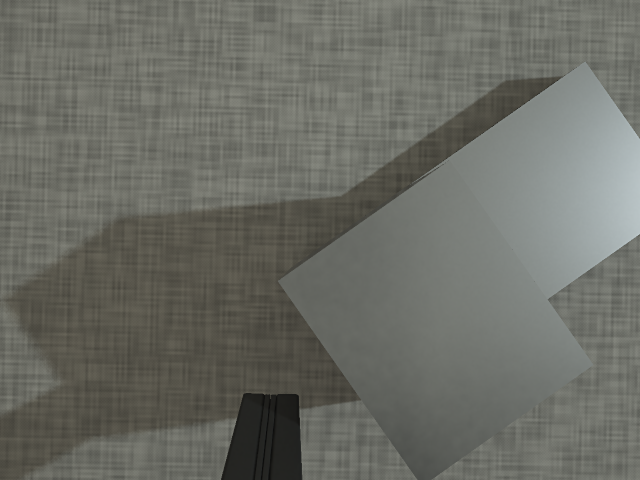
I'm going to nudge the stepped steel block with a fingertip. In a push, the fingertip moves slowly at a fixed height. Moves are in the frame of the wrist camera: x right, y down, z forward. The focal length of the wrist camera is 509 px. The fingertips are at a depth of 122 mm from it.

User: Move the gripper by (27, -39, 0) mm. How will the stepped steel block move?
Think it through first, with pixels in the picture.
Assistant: The push goes from (271, 410) to (385, 248).
In the picture, it goes mostly up.
The center of mass is at (445, 274). Projected to the push's height, it's at (459, 277).
The push's line passes left of the center of mass.
Pushing up, left of the center of mass, turns it clockwise.
Answer: It slides, and turns clockwise by about 20° (seen from above).
